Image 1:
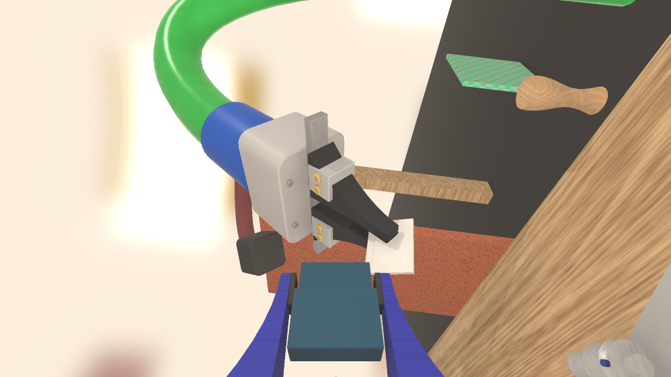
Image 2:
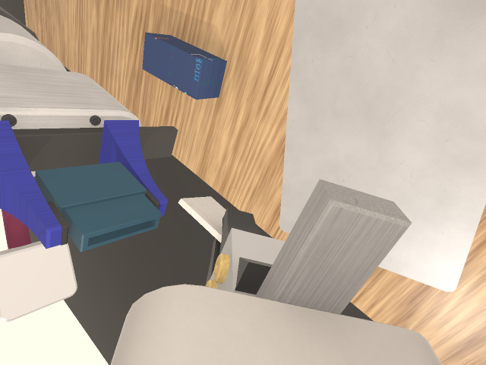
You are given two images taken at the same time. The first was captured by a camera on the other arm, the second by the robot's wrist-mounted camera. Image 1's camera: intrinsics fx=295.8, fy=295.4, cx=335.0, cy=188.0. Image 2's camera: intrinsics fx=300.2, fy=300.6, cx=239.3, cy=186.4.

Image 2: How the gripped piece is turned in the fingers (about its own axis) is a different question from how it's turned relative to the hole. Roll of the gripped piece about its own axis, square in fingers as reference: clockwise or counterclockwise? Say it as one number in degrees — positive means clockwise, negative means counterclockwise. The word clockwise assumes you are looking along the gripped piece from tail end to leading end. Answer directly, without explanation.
+19
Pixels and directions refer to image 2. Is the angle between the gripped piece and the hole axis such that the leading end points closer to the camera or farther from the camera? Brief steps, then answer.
Leading end at (195, 199)
10 mm back along its center line: (213, 215)
If it were straight, that would be at (211, 214)
The difference has a component of 2.8 px farther from the camera
At about 1.31 px/mm, that's 2.8 / 1.31 = 2.1 mm
Its tail end leans asin(2.1 / 10) = 12° that way, so its leading end points closer to the camera
Answer: closer
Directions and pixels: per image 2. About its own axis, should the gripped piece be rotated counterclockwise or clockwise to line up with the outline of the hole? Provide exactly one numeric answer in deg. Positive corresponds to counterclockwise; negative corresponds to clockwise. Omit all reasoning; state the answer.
+20
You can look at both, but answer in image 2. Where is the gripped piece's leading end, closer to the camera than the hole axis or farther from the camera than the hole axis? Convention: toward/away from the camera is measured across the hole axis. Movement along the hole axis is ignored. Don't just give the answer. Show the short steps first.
Image 2: leading end at (195, 199), hole at (124, 231)
Image 1: leading end at (388, 273), hole at (335, 266)
Let g be the gap along the axis, d the offset away from image 2's camera, and s the offset to the right in image 2
s ≈ 26.8 mm
In image 2 it looks 6.3 mm out along the axis: 0.79 g + 0.6 d - 0.09 s = 6.3
In image 1 it looks 25.5 mm across the axis (right is positive): 0.66 d + 0.75 s = 25.5
Solving: g = 4.8 mm, d = 8.2 mm
Answer: farther
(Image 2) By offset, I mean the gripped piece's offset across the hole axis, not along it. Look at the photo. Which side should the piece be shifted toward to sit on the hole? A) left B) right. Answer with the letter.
A
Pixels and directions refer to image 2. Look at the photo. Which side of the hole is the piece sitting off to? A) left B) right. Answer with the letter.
B
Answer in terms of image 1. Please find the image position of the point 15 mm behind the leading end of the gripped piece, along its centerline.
(389, 247)
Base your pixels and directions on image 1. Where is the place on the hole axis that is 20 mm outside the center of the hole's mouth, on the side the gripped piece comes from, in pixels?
(335, 233)
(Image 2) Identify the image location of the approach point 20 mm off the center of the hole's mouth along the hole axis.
(155, 269)
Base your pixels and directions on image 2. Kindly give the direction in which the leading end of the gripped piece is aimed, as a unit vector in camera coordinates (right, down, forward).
[-0.74, -0.62, 0.28]
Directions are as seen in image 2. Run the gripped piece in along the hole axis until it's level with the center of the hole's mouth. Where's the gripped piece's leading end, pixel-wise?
(188, 192)
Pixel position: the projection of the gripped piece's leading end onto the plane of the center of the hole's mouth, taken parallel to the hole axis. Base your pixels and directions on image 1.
(389, 282)
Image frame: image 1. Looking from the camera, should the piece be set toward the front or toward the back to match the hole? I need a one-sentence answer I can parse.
It should be set toward the front.
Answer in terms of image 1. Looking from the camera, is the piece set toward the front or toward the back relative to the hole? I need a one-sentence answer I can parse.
It is set toward the back.
